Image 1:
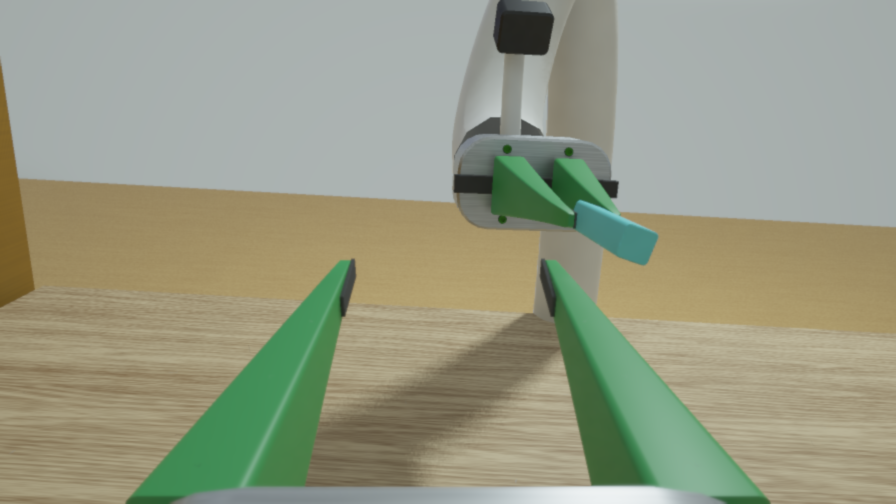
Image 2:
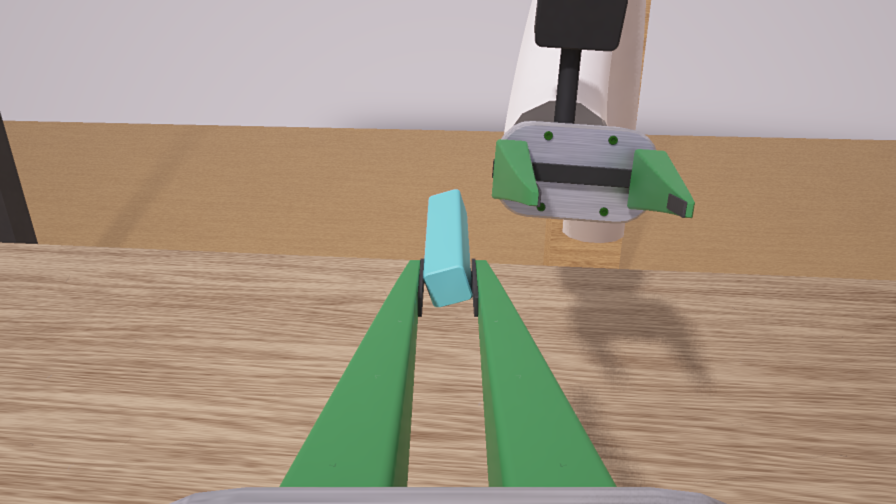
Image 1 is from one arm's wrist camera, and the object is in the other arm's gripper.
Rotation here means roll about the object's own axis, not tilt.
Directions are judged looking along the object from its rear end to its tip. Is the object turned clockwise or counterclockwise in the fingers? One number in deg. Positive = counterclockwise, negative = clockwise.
17
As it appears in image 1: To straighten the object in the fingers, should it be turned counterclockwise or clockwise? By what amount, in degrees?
counterclockwise, 17°
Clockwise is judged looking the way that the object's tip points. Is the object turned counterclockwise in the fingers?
yes
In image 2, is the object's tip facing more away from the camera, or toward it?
away
